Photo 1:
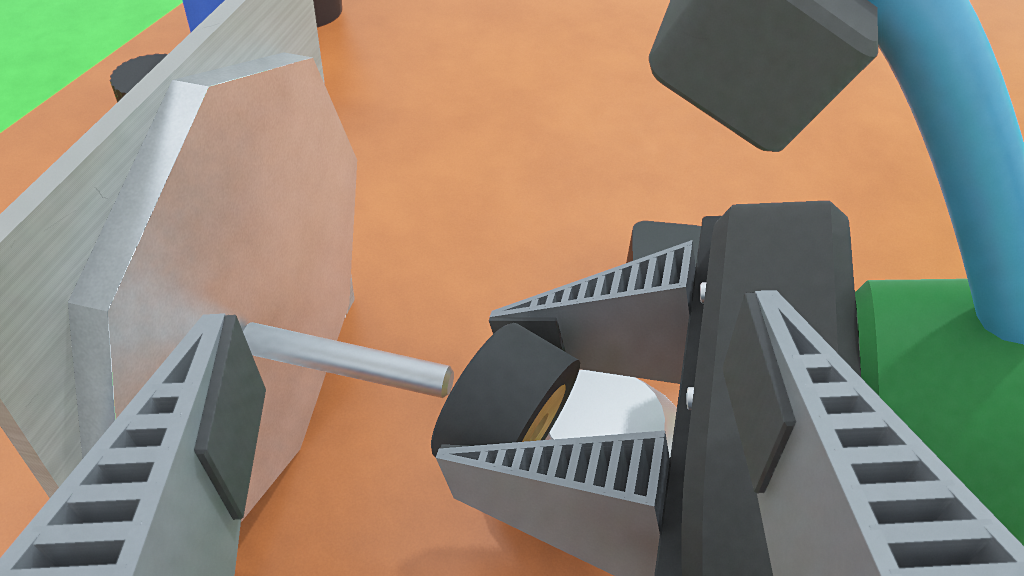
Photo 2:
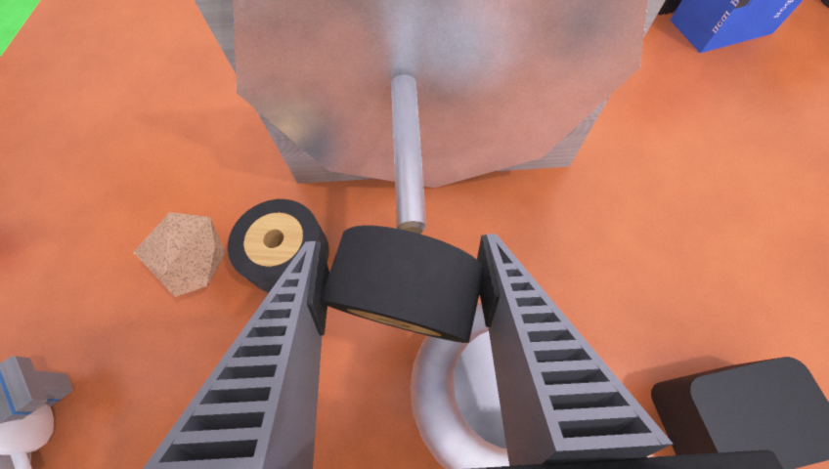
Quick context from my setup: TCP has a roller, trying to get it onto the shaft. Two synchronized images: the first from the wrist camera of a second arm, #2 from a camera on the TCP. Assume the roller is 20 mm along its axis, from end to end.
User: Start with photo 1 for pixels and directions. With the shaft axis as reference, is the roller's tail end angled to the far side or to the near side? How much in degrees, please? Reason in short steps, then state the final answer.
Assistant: If it were straight, the roller would be seen about 81° from end-on
It's seen about 76° from end-on
Its tail end leans 81 - 76 = 5° to the near side, so its leading end points to the far side
Final answer: near side, 5°
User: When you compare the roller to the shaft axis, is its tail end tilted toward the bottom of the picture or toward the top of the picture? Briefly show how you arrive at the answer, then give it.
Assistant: Leading end at [475, 388]
20 mm back along its center line: [537, 427]
If it were straight, that would be at [547, 404]
The difference has a component of 24.5 px toward the bottom of the picture
At about 3.83 px/mm, that's 24.5 / 3.83 = 6.4 mm
Its tail end leans asin(6.4 / 20) = 19° that way, so its leading end points toward the top of the picture
Final answer: down
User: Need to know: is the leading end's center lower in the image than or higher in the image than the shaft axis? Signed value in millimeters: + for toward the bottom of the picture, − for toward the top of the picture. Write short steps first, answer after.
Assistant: Leading end at [475, 388], shaft at [450, 382]
Gap along the axis ≈ 6.8 mm
Pushed straight on, it lands at [450, 383]
Its miss has a component of 0.3 px toward the bottom of the picture
Scale that way ≈ 3.74 px/mm
Offset = 0.3 / 3.74 = 0.1 mm
Final answer: +0.1
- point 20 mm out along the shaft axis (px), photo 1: [522, 399]
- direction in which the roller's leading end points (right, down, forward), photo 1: [-0.84, -0.49, 0.25]
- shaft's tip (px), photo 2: [411, 231]
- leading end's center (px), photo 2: [413, 253]
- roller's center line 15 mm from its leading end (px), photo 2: [399, 303]
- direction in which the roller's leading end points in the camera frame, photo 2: [0.25, -0.92, 0.29]
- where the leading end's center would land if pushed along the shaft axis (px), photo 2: [411, 231]
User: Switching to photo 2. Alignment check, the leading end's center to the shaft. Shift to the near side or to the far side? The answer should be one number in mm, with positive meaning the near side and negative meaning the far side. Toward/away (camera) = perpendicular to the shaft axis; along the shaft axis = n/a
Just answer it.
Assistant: +0.1
